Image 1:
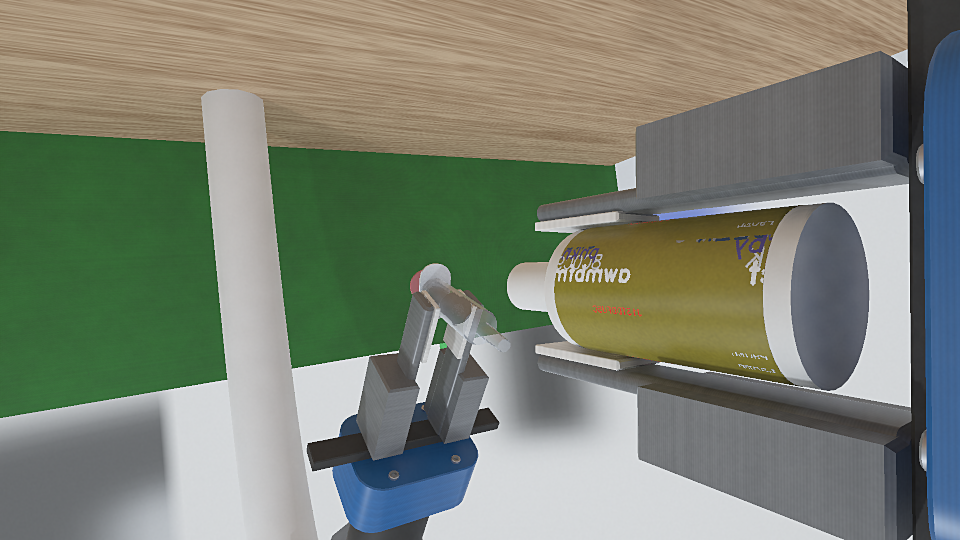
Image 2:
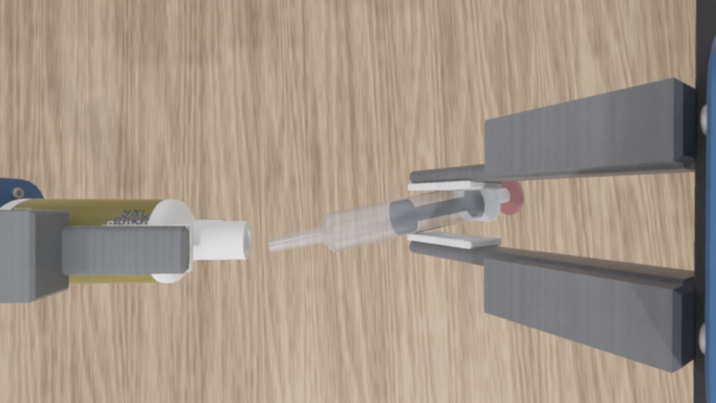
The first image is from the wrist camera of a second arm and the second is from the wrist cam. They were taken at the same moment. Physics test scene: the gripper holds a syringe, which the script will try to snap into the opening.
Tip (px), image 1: (504, 345)
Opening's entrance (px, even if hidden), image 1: (525, 286)
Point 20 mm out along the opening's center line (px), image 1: (489, 284)
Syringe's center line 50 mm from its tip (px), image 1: (455, 308)
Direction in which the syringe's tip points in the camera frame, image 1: [0.38, 0.18, -0.91]
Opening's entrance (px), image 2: (247, 240)
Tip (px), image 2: (268, 245)
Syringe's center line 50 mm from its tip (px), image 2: (403, 216)
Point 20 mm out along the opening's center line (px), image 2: (298, 240)
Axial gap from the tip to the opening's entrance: 12.1 mm
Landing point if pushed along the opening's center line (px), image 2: (232, 245)
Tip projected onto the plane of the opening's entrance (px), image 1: (526, 350)

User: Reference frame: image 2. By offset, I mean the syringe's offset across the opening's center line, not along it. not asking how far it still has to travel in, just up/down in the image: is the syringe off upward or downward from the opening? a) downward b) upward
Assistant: a

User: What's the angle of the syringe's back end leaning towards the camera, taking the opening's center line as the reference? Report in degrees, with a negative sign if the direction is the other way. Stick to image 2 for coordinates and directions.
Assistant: -10

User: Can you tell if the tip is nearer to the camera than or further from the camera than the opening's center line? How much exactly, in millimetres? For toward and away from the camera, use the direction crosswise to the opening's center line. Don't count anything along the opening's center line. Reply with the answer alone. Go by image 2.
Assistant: Nearer, 20.4 mm

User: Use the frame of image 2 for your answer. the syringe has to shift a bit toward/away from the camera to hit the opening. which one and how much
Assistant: away, 20.4 mm

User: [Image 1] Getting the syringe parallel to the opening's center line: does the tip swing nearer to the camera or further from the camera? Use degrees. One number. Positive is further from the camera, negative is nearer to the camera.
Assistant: +9

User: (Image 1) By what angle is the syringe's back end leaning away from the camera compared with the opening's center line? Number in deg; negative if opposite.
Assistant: +9
